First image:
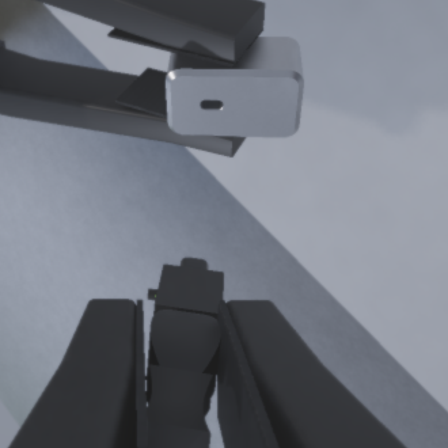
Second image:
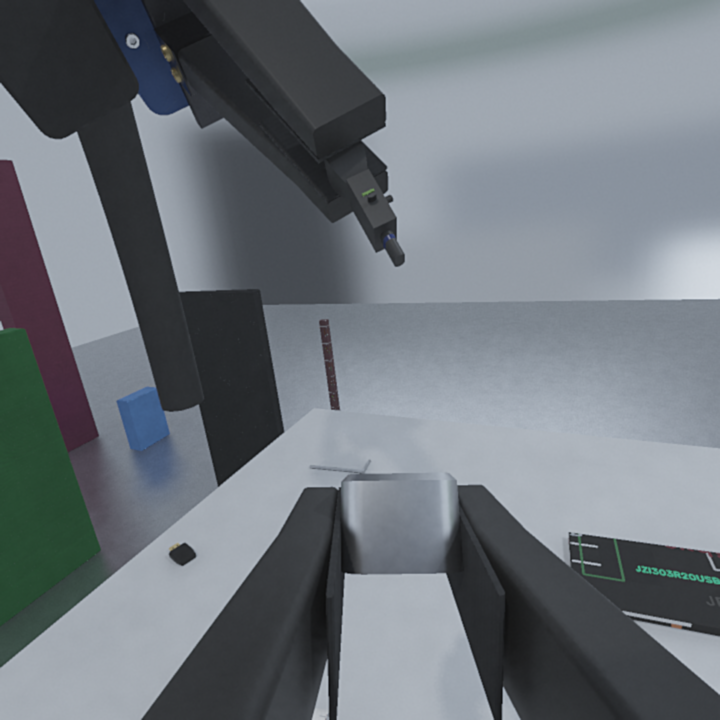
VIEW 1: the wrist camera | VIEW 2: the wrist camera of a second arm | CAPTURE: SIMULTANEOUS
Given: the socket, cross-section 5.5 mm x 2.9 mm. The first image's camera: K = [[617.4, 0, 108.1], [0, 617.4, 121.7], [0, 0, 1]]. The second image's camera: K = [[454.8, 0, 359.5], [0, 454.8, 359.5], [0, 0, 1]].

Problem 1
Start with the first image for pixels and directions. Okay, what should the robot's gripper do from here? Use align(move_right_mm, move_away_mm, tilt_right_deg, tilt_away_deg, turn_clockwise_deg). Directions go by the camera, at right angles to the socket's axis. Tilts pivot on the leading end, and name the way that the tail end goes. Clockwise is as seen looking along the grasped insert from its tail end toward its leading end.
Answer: align(1.2, -3.2, 1, 25, -4)

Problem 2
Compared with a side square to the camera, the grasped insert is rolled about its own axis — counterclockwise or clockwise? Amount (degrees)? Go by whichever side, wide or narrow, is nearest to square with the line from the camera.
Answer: counterclockwise, 1°

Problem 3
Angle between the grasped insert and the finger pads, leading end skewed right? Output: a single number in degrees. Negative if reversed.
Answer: 9

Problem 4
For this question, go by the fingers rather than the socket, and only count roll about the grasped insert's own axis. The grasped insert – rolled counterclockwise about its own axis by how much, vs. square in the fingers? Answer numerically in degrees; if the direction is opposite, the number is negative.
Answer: -4
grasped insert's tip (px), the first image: [194, 263]
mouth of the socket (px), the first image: [211, 105]
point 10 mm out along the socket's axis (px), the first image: [209, 131]
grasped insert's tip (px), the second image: [399, 260]
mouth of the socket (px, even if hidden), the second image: [392, 475]
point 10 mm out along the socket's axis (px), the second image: [391, 424]
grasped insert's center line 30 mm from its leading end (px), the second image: [343, 160]
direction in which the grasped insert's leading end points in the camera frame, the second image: [0.43, 0.86, -0.27]
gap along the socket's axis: 46 mm
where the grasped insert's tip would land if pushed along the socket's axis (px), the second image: [409, 475]
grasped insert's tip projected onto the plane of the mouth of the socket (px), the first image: [206, 115]
